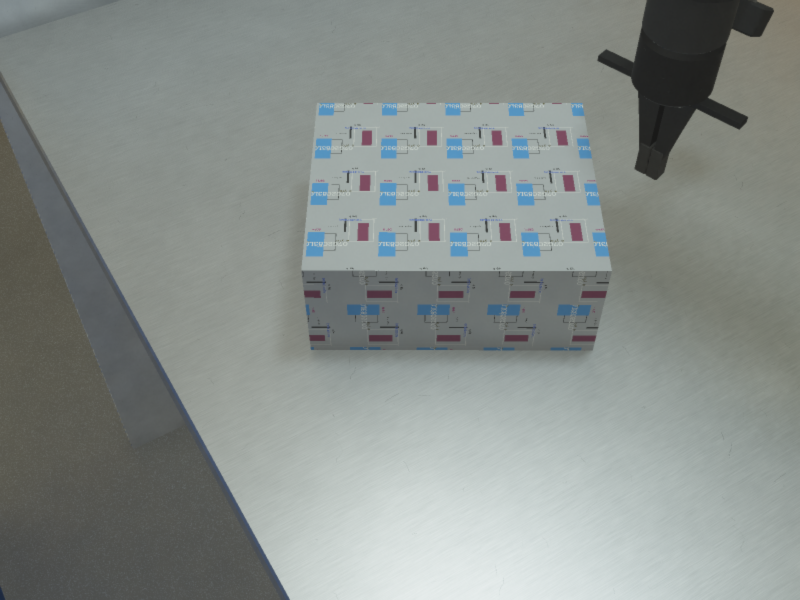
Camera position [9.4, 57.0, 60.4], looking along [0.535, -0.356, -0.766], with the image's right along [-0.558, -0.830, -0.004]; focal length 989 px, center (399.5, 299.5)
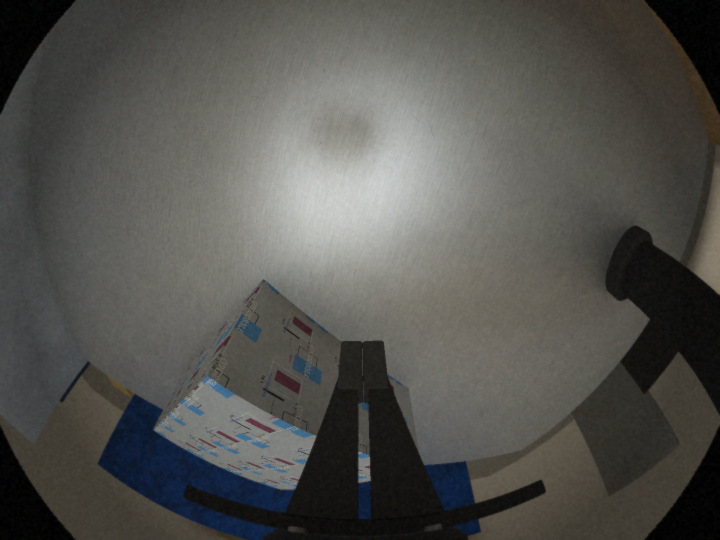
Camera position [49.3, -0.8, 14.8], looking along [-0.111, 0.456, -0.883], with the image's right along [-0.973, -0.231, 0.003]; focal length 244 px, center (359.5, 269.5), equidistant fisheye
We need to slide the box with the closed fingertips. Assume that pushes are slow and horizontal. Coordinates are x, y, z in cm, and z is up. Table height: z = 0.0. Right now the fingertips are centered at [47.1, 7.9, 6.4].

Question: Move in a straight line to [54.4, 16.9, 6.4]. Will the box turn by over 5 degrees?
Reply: Yes.

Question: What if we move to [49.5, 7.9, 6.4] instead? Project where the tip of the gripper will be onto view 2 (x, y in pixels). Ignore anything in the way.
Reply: [314, 341]

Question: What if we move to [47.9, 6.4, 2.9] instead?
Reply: [354, 285]

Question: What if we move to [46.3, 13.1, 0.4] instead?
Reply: [355, 340]

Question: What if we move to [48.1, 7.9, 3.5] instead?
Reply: [345, 310]

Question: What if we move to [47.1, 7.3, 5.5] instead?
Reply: [365, 329]

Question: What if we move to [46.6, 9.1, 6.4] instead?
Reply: [366, 366]

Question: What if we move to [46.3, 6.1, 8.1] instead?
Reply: [392, 352]
